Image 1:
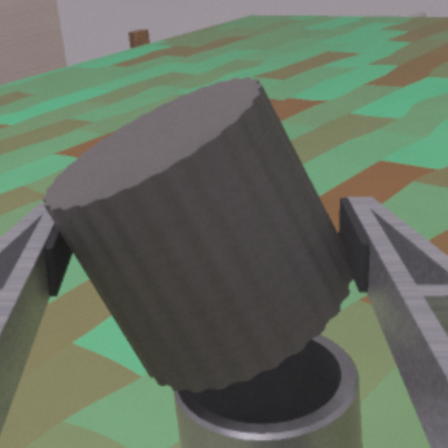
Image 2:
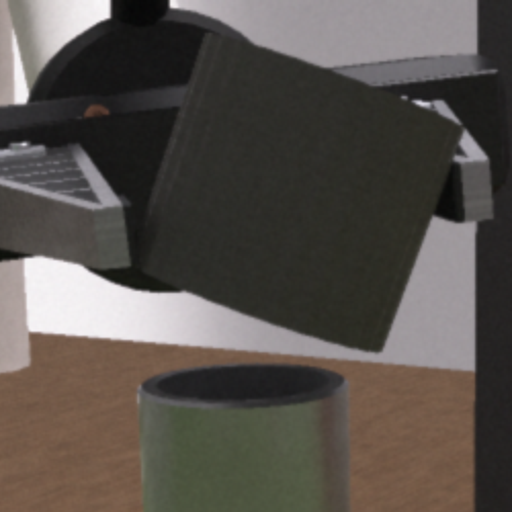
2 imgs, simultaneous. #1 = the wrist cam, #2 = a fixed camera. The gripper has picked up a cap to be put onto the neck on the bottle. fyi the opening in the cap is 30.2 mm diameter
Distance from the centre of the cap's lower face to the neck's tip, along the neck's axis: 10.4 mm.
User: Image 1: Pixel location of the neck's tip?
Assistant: (263, 372)
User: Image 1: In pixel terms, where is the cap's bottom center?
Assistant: (245, 307)
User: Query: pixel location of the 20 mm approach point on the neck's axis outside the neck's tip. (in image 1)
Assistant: (252, 254)
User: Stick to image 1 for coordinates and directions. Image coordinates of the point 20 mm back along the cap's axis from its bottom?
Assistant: (183, 198)
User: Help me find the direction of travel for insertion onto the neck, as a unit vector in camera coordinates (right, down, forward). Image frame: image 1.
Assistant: [0.12, 0.96, 0.27]
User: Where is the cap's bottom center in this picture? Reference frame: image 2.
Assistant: (256, 305)
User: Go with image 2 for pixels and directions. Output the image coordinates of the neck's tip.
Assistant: (243, 381)
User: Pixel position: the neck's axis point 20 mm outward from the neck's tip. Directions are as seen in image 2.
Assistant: (238, 230)
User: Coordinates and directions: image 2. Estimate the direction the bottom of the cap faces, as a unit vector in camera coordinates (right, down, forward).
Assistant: [-0.34, 0.92, 0.18]
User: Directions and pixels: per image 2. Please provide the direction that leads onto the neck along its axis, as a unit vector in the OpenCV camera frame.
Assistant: [0.03, 0.97, 0.26]
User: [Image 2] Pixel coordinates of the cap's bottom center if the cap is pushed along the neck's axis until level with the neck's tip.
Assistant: (258, 383)
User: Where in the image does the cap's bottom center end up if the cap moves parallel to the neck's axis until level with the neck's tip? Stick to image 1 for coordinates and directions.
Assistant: (251, 366)
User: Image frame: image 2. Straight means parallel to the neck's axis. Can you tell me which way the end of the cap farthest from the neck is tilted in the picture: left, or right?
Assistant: Right
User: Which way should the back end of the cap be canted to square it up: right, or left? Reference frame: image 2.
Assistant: It should be canted left.
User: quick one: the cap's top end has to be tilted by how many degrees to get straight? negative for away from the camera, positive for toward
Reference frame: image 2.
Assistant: +3.3°
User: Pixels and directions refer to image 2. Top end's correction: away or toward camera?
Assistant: toward
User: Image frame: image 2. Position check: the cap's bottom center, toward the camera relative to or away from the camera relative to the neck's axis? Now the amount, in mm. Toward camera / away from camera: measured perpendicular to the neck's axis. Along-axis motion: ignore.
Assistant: Toward, 1.6 mm
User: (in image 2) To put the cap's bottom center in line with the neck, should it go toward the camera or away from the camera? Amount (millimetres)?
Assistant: Away, 1.6 mm
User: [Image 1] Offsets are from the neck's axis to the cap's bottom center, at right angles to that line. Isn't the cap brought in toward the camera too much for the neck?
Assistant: No
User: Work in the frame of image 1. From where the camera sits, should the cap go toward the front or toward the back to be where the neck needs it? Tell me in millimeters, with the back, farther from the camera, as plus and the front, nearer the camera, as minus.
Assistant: -1.8 mm
